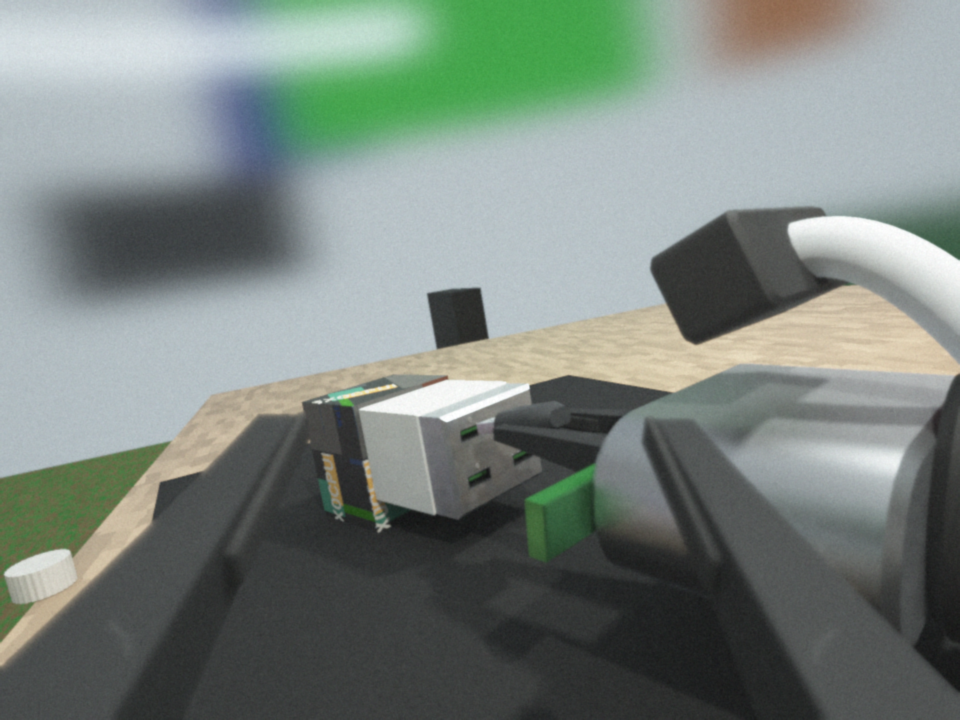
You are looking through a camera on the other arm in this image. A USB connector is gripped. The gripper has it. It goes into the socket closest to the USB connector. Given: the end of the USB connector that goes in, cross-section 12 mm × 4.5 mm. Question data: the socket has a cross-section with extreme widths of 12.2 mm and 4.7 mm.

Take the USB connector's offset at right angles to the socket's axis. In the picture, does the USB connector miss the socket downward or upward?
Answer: It misses upward in the picture.
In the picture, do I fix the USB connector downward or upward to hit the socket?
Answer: Fix it downward in the picture.
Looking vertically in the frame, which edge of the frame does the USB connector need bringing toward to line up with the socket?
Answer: The bottom edge
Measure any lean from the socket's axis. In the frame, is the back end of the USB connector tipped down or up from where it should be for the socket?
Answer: up
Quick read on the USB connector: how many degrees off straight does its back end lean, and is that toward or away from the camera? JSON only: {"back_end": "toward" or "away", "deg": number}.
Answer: {"back_end": "toward", "deg": 3}
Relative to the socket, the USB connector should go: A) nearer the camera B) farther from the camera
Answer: B
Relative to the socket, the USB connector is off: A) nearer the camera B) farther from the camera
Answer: A
